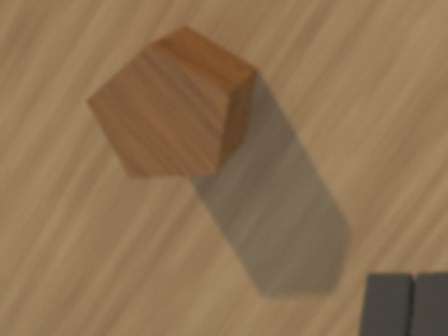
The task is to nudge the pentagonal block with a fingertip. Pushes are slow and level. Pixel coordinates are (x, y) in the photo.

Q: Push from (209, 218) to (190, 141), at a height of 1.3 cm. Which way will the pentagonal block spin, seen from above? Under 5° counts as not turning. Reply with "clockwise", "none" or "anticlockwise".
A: none

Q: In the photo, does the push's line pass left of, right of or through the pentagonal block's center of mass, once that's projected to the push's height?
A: Through it

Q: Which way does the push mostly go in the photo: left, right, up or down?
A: up
